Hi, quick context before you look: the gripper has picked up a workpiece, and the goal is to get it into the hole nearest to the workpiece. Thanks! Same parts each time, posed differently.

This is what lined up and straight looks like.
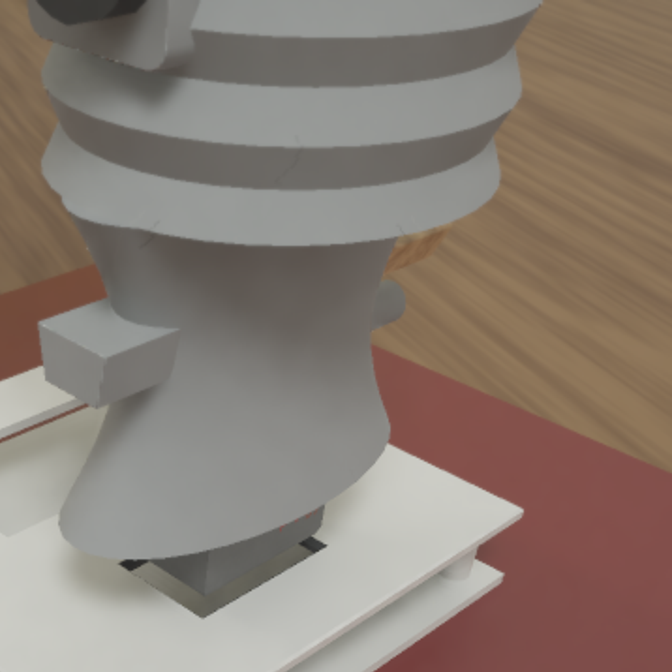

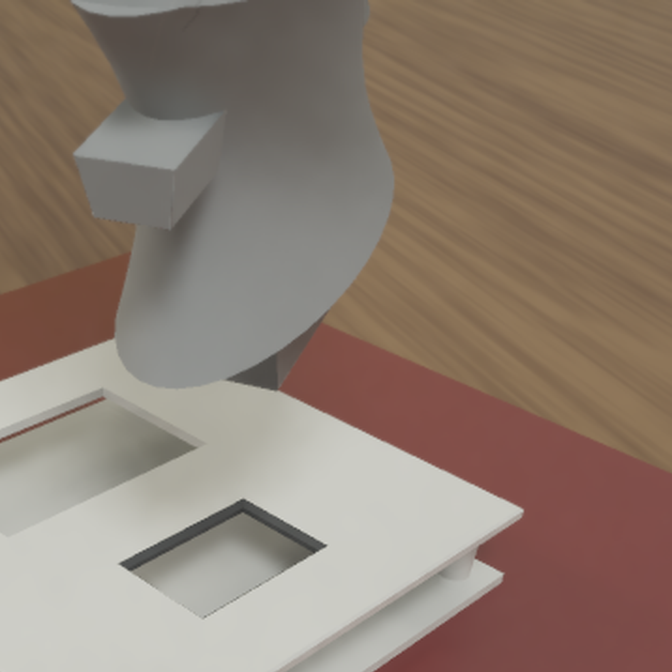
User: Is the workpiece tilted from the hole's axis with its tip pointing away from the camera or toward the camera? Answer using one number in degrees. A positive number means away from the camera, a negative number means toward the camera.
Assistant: +12
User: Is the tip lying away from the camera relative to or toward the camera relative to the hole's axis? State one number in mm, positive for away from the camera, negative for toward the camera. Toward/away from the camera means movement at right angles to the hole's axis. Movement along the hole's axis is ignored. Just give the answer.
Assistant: +9.7
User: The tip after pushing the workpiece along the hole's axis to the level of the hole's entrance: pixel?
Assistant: [238, 517]

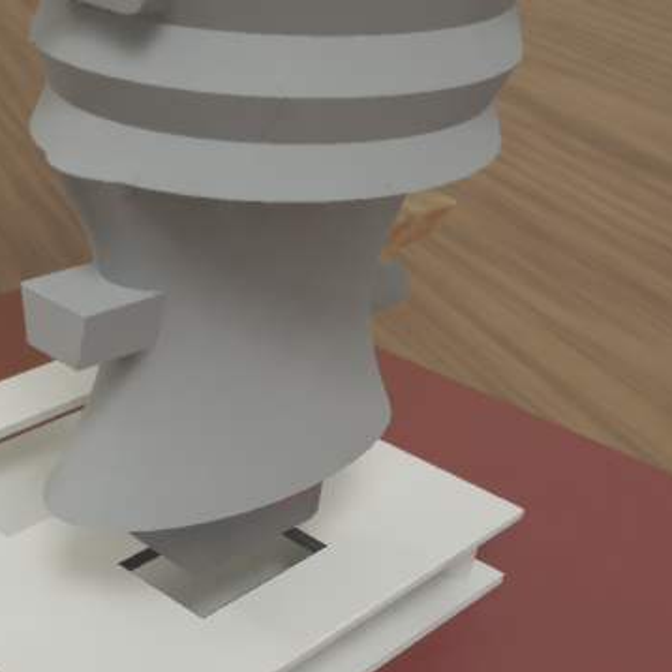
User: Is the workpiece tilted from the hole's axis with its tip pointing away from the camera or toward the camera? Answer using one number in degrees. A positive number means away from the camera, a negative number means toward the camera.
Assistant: -1
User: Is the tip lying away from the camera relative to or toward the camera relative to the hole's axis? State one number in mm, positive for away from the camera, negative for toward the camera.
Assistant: -1.4
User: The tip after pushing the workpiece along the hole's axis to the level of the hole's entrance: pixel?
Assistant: [214, 559]

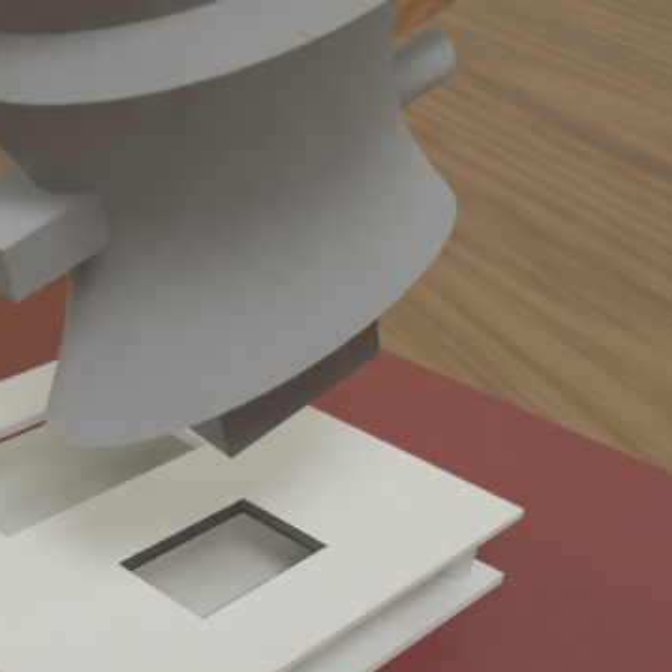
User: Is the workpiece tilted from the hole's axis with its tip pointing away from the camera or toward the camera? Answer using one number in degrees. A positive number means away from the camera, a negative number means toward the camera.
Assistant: +15
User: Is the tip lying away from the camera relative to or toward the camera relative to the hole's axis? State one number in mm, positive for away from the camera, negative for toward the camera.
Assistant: -2.6
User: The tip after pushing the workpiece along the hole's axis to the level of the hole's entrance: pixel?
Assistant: [242, 567]
